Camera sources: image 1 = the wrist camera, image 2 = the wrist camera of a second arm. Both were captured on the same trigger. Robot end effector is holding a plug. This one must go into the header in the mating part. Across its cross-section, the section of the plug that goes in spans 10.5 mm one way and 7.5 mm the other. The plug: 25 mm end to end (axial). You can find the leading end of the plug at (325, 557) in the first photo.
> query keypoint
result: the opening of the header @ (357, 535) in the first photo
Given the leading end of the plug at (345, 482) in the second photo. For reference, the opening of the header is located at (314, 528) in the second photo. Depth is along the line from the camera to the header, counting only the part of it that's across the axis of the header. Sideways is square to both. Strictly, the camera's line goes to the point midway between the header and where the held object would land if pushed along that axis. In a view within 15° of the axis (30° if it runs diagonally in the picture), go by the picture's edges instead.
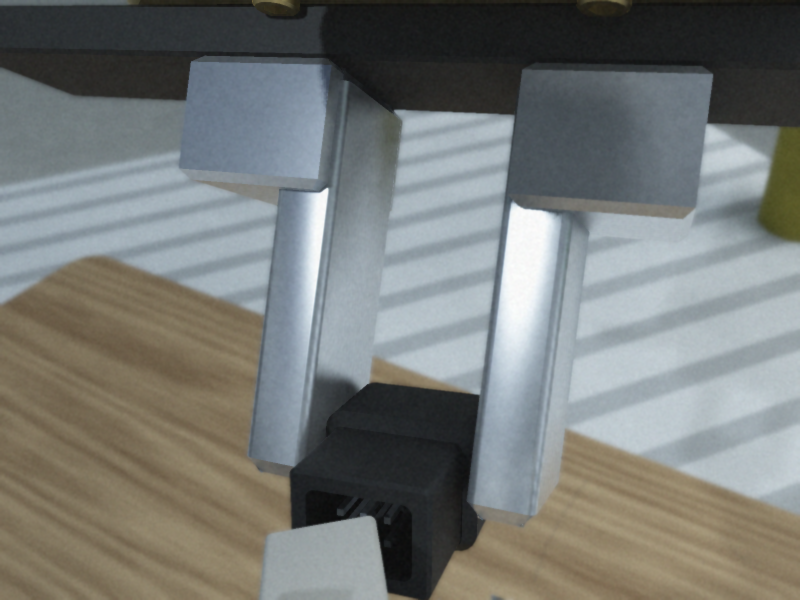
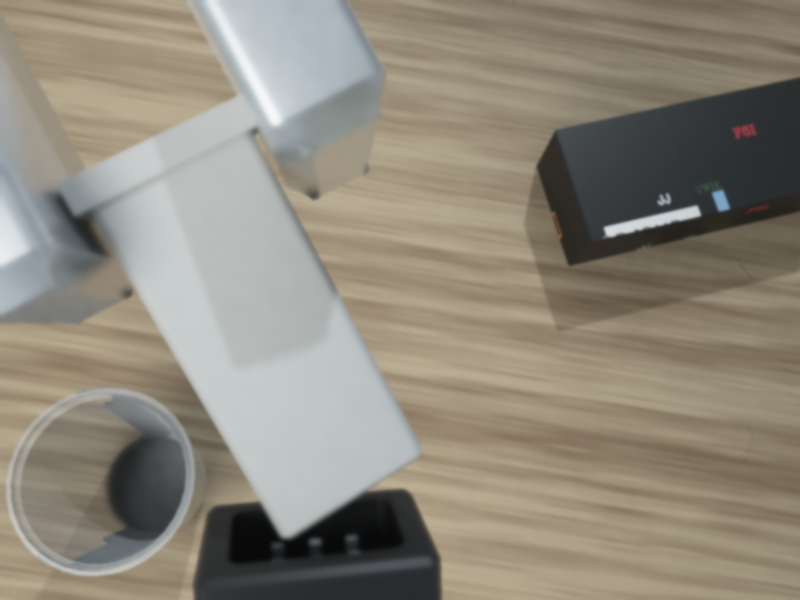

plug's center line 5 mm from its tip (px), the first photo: (326, 589)
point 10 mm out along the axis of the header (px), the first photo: (313, 593)
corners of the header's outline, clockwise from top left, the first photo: (304, 488), (412, 506), (411, 583), (307, 562)
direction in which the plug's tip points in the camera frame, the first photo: [-0.11, -0.25, 0.96]
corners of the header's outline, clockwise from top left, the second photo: (232, 512), (389, 497), (407, 547), (225, 566)
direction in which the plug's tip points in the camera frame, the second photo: [0.46, 0.87, 0.18]
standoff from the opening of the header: 2.5 mm
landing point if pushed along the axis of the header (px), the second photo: (347, 516)
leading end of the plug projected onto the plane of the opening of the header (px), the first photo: (336, 544)

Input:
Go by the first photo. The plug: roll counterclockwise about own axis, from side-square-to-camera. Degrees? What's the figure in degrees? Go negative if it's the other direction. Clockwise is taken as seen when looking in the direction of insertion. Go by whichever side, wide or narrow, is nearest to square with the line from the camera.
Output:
8

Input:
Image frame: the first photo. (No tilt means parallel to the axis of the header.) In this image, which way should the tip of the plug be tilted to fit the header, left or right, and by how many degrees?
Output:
Right, 21 degrees

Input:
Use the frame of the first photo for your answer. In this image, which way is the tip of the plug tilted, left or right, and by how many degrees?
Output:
Left, 21 degrees

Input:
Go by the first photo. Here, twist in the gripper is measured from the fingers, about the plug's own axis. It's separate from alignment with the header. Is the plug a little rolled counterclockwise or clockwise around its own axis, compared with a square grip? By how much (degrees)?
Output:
8° counterclockwise

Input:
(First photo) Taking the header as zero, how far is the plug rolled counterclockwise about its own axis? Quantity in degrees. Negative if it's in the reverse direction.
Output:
8

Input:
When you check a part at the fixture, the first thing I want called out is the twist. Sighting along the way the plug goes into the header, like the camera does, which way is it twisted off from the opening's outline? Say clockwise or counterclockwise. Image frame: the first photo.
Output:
counterclockwise

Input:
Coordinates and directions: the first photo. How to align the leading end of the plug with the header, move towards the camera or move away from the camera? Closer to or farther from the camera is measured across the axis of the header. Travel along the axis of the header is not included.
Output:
towards

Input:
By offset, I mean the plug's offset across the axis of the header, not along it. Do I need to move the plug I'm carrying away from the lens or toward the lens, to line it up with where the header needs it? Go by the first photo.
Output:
I need to move it toward the lens.

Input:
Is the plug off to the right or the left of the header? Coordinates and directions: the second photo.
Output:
It's off to the right.
